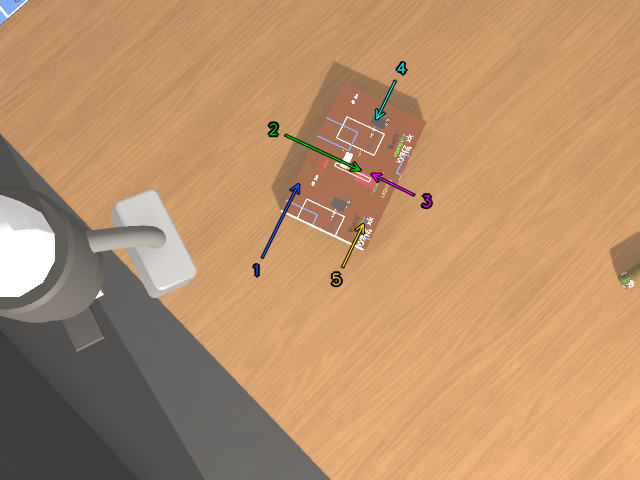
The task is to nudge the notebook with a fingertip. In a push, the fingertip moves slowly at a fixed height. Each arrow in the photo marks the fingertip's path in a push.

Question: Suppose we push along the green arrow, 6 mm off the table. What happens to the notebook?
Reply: It slides along with almost no turn.
